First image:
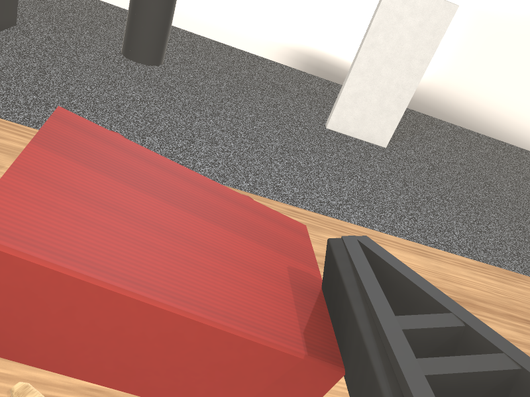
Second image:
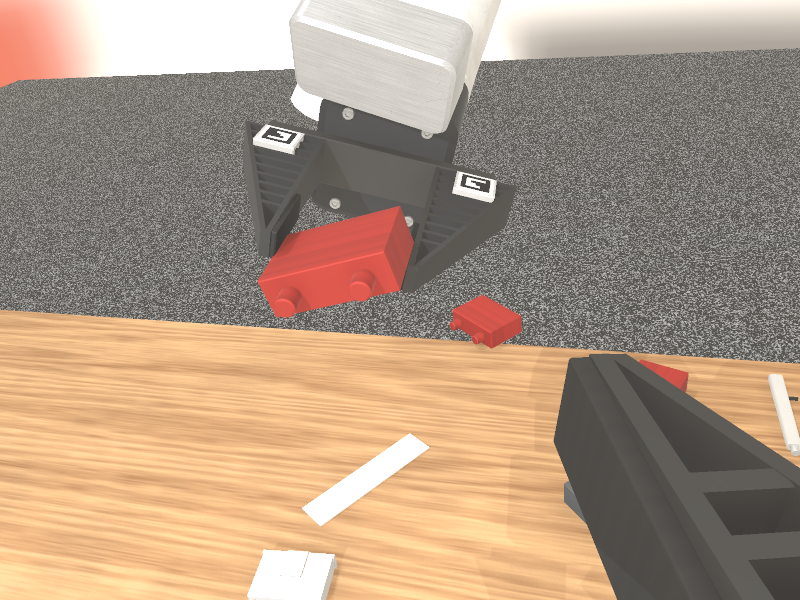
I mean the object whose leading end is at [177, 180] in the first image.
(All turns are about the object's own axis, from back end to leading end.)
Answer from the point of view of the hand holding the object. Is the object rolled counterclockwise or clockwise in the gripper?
clockwise
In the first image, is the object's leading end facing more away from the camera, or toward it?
away
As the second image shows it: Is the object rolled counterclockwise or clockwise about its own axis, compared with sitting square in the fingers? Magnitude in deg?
counterclockwise, 30°
